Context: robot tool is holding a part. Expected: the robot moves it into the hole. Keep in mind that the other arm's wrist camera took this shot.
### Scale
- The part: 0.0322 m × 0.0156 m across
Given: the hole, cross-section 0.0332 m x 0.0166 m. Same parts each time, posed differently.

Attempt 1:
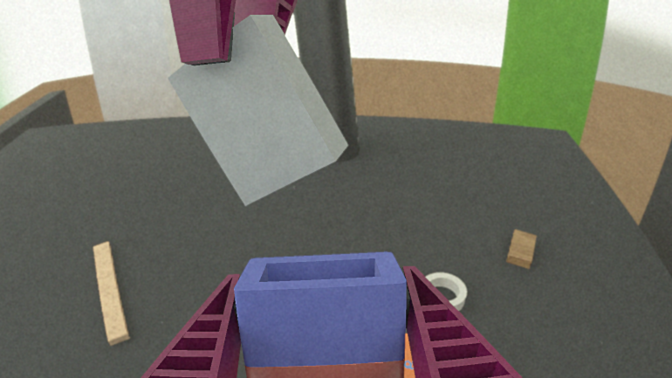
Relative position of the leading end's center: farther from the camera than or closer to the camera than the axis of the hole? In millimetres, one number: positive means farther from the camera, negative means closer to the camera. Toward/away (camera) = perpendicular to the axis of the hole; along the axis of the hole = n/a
10.7
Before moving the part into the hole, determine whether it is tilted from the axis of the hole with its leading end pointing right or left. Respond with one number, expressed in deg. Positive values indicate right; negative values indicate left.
27
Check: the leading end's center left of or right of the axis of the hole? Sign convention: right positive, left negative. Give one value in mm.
-5.3
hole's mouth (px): [320, 269]
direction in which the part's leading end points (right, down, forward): [0.49, 0.82, 0.30]

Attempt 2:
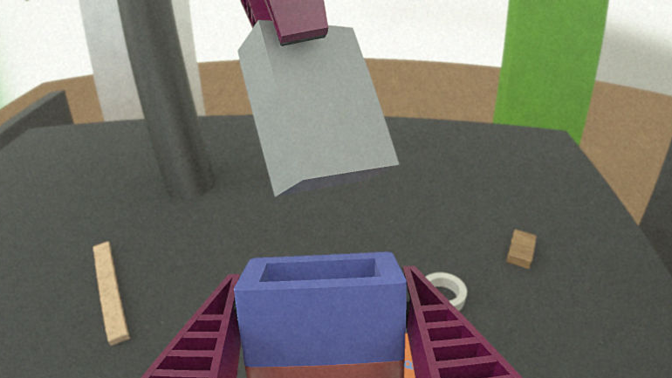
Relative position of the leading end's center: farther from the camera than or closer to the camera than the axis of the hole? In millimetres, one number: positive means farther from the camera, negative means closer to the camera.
-0.6
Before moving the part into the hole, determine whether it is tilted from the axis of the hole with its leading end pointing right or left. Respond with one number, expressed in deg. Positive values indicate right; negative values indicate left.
13
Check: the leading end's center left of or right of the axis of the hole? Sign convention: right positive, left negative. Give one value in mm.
6.4
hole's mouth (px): [320, 269]
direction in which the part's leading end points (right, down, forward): [0.28, 0.96, -0.04]

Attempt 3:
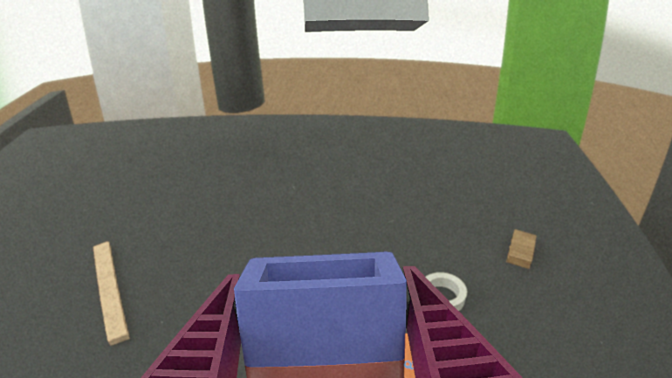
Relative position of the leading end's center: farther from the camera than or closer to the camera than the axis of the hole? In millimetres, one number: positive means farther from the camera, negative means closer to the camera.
0.8
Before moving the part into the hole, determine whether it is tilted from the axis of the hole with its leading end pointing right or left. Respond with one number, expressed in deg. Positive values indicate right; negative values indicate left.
0
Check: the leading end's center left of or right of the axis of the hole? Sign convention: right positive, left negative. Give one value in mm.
15.2
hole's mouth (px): [320, 269]
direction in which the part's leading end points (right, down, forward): [0.05, 0.96, 0.27]

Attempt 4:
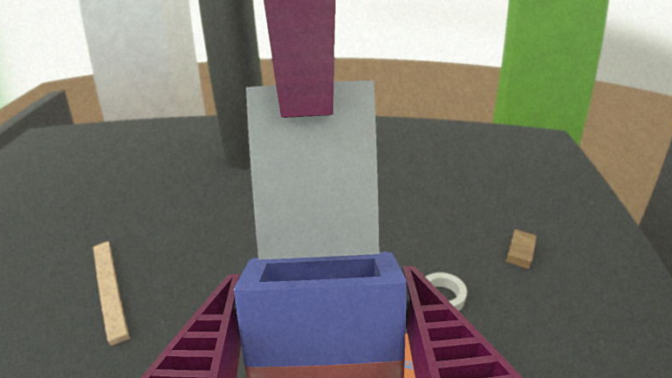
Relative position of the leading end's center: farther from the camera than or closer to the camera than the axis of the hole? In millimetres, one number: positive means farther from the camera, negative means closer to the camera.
0.0
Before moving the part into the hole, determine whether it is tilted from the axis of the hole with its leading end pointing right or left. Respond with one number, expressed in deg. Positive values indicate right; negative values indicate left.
0
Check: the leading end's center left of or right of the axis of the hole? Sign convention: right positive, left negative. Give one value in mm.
0.0
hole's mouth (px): [320, 269]
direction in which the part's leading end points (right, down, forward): [0.05, 0.97, 0.24]

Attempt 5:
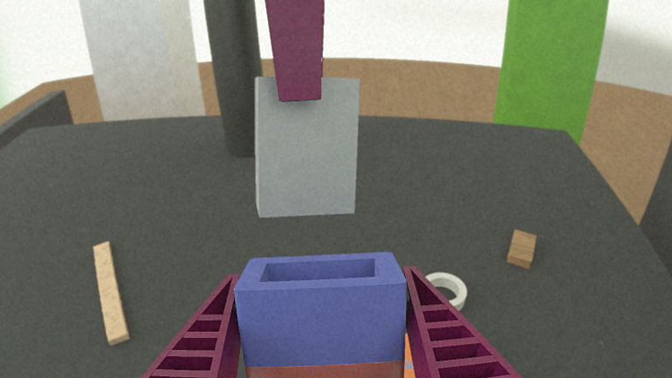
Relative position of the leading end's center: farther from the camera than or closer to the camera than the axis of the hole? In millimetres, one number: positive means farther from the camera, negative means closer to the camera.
31.0
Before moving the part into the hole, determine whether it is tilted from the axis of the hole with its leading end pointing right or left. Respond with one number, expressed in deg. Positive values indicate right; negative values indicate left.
-4
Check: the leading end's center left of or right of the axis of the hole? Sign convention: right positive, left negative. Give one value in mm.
-4.0
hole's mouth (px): [320, 269]
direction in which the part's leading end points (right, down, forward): [-0.03, 0.94, 0.33]

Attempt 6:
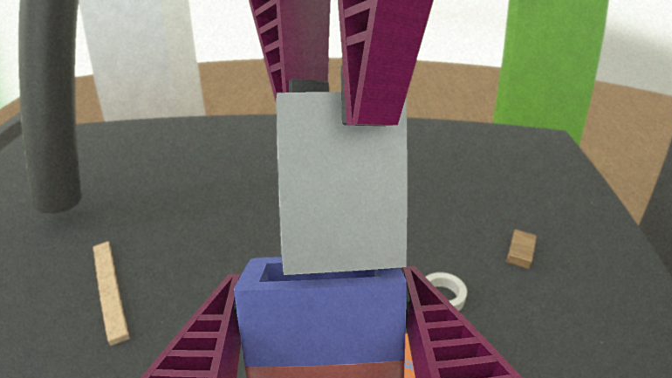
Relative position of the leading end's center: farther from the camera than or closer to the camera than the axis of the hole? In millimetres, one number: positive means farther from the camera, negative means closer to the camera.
-4.4
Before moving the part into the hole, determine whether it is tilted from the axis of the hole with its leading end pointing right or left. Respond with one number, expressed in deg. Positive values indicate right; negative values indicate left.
-1
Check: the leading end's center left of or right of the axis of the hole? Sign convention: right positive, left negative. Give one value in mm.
6.0
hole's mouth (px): [320, 269]
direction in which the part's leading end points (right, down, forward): [0.02, 0.98, 0.20]

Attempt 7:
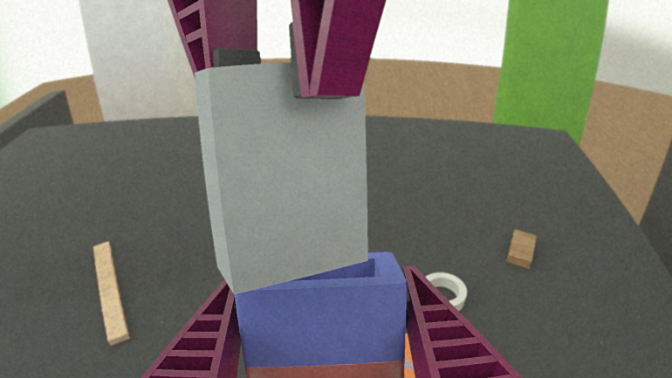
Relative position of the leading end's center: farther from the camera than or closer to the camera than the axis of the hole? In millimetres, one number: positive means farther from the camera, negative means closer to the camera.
-20.8
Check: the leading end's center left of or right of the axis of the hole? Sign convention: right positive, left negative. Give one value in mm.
-7.3
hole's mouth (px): [320, 269]
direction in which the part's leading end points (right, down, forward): [0.04, 0.94, 0.35]
